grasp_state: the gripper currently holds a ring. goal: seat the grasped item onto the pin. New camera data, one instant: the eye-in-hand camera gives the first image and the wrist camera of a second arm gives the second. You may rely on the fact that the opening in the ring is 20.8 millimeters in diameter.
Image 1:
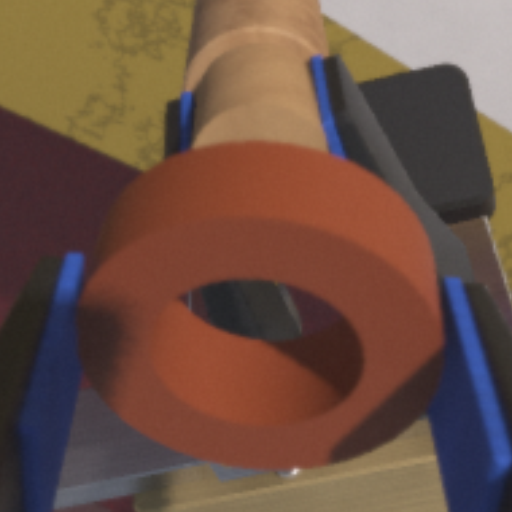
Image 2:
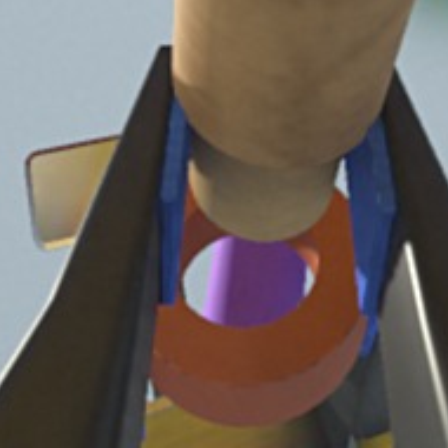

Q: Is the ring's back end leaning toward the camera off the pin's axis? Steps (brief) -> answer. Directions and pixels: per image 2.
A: Leading end at x=244, y=253
10 mm back along its center line: x=247, y=292
If it were straight, that would be at x=239, y=284
The difference has a component of 6.6 px toward the camera
At about 6.83 px/mm, that's 6.6 / 6.83 = 1.0 mm
Its back end leans asin(1.0 / 10) = 6° that way, so its leading end points away from the camera
So: Yes
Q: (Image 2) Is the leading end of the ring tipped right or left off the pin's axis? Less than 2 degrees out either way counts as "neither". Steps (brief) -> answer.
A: Leading end at x=244, y=253
10 mm back along its center line: x=247, y=292
If it were straight, that would be at x=239, y=284
The difference has a component of 8.9 px right
At about 6.74 px/mm, that's 8.9 / 6.74 = 1.3 mm
Its back end leans asin(1.3 / 10) = 7° that way, so its leading end points left
So: Left
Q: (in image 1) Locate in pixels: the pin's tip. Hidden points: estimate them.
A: x=259, y=165
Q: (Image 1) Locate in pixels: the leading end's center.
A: x=263, y=273
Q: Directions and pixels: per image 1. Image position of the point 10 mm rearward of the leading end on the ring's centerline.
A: x=256, y=346
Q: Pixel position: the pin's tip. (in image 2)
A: x=262, y=170
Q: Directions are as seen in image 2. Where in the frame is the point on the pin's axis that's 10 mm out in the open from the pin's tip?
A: x=255, y=210
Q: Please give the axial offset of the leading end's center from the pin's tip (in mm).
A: 23.5
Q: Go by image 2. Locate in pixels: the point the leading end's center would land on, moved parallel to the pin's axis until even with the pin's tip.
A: x=259, y=166
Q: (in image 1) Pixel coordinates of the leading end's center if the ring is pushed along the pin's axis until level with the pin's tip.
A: x=261, y=162
